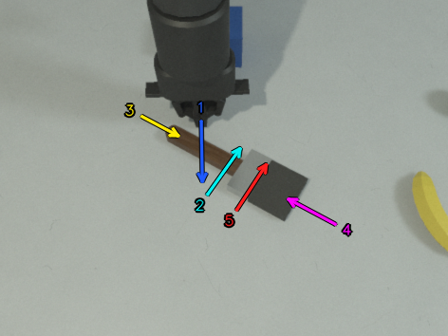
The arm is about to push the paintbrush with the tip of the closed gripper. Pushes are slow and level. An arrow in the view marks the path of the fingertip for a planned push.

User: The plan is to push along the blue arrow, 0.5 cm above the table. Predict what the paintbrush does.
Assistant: It slides, and turns counterclockwise by about 40° (seen from above).
